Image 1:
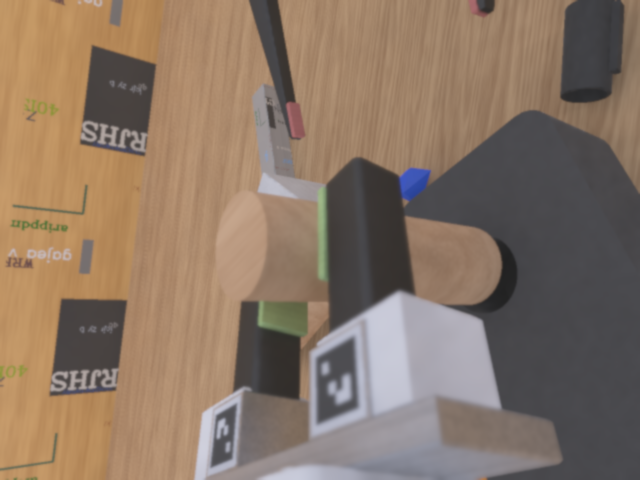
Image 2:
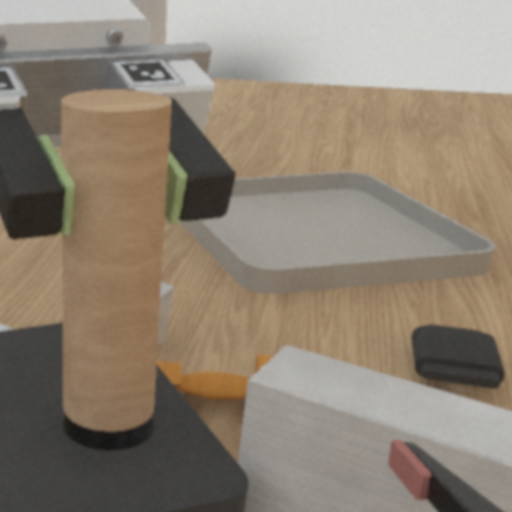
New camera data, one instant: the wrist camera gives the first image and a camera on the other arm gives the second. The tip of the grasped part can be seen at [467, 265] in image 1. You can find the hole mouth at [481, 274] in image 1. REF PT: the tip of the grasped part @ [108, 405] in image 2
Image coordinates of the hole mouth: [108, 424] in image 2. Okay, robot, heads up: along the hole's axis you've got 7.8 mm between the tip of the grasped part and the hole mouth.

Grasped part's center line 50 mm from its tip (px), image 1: [350, 255]
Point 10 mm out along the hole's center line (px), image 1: [463, 272]
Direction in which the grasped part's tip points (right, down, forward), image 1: [0.81, 0.09, 0.58]
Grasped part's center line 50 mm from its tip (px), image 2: [112, 237]
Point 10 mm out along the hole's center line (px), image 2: [109, 394]
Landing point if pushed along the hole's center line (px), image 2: [107, 428]
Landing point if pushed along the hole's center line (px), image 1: [481, 267]
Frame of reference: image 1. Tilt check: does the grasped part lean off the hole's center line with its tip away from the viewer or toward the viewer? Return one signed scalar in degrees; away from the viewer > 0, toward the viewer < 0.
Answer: 0
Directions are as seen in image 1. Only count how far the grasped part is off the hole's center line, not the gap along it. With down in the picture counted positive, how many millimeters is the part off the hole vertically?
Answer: -2.3 mm
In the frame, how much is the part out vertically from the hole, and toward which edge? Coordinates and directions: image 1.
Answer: 2.3 mm, toward the top edge
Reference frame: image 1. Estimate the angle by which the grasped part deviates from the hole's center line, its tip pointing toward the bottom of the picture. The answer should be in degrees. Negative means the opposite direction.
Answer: 0
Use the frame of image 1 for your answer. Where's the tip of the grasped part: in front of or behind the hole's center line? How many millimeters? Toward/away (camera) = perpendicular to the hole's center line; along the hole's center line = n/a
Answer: Behind, 0.4 mm
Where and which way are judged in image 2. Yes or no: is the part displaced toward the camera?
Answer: Yes
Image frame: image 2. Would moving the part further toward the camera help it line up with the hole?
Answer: No
